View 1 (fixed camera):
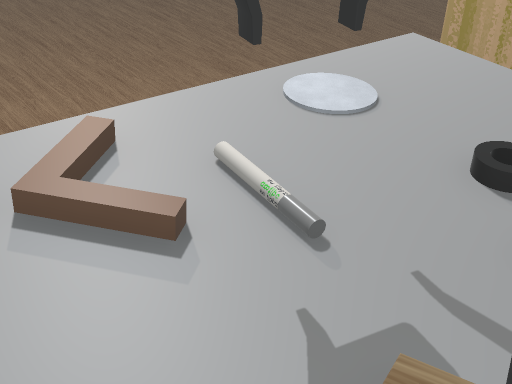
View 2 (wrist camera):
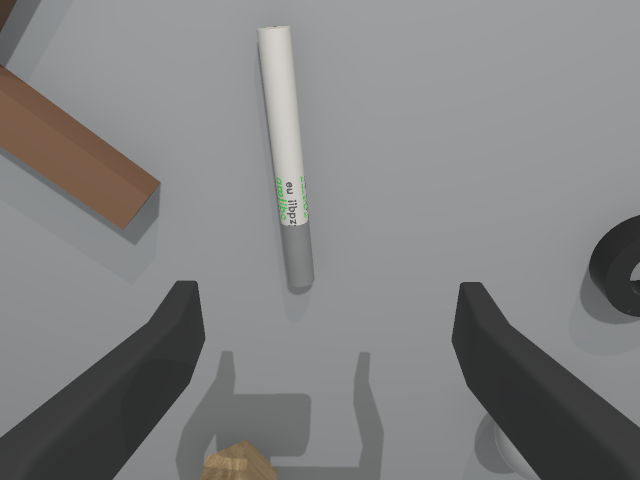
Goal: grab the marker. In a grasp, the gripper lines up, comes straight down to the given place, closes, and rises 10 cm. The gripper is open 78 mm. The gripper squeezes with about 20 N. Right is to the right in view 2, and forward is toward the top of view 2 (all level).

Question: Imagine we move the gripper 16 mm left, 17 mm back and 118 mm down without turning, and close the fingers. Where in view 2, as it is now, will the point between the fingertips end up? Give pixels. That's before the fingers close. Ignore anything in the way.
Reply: [298, 206]

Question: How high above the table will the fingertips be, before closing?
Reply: 16 mm

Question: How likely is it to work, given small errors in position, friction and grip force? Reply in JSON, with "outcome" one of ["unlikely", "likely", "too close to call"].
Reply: {"outcome": "unlikely"}
